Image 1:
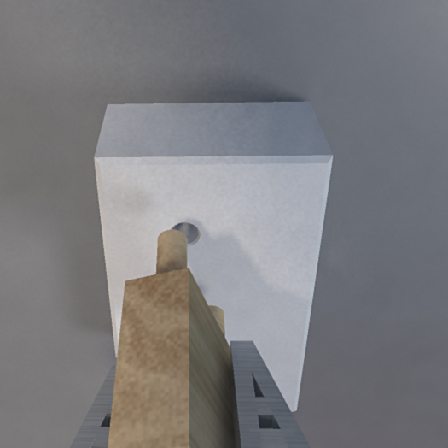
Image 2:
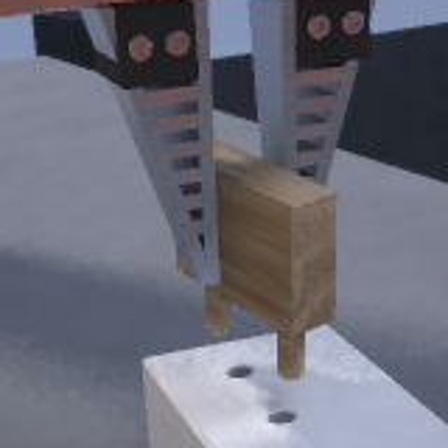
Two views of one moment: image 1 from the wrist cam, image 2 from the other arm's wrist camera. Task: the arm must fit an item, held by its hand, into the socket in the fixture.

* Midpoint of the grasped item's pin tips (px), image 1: (192, 276)
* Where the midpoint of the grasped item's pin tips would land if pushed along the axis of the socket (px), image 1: (192, 254)
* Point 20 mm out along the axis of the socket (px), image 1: (185, 344)
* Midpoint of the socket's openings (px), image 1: (185, 278)
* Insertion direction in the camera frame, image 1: [0.03, -0.51, 0.86]
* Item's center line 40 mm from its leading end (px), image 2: (250, 199)
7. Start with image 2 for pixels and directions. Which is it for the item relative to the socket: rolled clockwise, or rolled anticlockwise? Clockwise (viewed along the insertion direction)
Anticlockwise
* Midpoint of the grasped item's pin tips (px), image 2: (253, 351)
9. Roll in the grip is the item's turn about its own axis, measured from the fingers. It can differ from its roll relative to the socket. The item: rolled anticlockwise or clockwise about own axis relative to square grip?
Anticlockwise
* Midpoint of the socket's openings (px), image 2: (259, 393)
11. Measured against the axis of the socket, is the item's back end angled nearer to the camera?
Yes
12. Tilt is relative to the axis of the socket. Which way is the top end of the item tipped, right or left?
It's tipped right.
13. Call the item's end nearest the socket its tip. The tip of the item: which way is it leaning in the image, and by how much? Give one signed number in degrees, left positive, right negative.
2°
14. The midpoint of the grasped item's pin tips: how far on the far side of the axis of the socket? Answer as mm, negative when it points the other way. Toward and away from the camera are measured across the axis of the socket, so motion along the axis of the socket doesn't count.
8.1
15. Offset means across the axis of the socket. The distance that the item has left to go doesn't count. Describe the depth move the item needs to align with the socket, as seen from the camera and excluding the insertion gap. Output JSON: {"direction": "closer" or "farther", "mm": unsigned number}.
{"direction": "closer", "mm": 8.1}
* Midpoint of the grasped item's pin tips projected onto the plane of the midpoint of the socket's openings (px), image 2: (255, 379)
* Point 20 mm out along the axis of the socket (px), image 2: (254, 314)
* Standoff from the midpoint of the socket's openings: 7.5 mm
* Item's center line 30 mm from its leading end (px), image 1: (194, 406)
